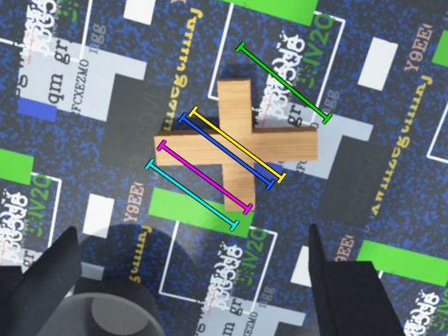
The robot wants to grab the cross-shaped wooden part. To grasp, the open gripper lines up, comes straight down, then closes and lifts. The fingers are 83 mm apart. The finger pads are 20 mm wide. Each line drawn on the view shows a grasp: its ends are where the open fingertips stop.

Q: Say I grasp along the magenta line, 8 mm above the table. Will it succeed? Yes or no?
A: No
